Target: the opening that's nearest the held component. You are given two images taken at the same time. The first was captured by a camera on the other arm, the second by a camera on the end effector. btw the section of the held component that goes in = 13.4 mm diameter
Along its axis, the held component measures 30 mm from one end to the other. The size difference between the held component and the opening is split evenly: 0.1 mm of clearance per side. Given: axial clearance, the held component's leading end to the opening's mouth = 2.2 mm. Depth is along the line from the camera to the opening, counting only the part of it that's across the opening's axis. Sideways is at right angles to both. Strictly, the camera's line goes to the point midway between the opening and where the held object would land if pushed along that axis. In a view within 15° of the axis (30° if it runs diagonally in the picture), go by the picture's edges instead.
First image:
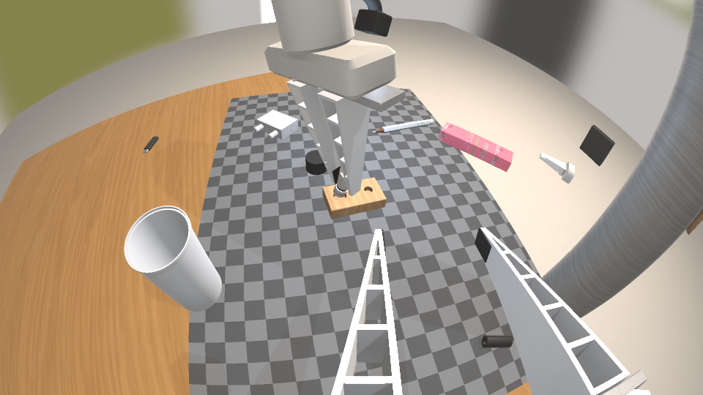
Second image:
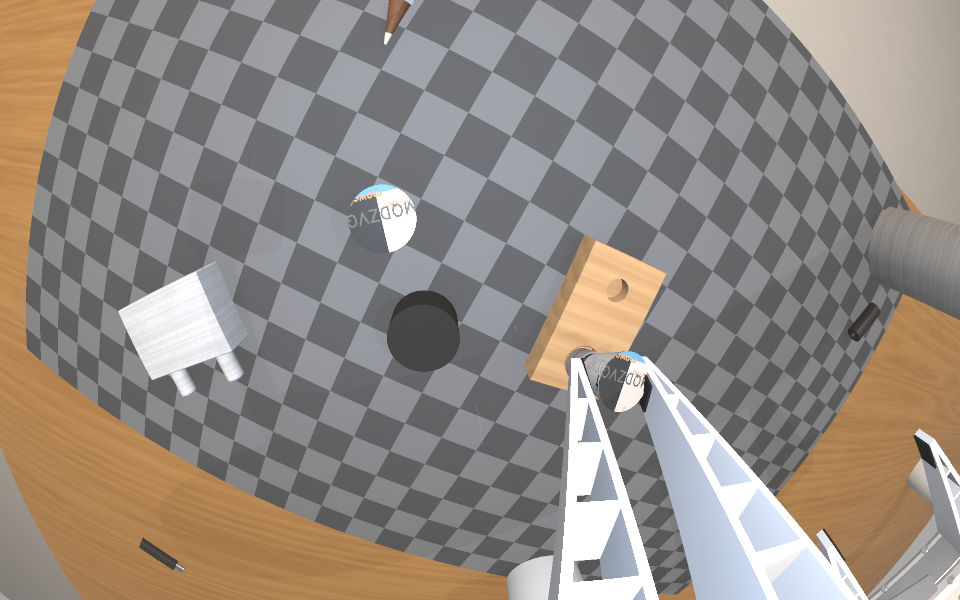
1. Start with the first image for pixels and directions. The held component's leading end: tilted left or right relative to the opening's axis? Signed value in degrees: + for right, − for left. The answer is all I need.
-18
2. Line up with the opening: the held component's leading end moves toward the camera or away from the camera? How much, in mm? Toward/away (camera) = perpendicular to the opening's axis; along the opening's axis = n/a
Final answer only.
1.6 mm toward
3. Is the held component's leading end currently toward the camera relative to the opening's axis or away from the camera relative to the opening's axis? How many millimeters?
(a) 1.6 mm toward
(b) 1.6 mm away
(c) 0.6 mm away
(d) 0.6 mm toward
b
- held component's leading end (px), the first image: (339, 192)
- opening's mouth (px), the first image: (339, 195)
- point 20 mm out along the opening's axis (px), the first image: (340, 181)
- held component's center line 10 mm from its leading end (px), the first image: (342, 186)
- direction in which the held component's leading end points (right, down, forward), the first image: [-0.38, 0.63, 0.68]
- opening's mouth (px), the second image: (581, 362)
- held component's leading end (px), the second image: (579, 364)
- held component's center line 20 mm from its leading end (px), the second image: (607, 375)
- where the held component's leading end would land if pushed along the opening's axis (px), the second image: (577, 361)
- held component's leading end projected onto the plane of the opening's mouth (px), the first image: (338, 194)
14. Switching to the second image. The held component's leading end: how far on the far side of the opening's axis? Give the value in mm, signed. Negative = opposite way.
-1.4
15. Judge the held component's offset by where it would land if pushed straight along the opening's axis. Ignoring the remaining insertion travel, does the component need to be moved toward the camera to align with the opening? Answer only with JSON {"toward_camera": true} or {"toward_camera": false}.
{"toward_camera": false}
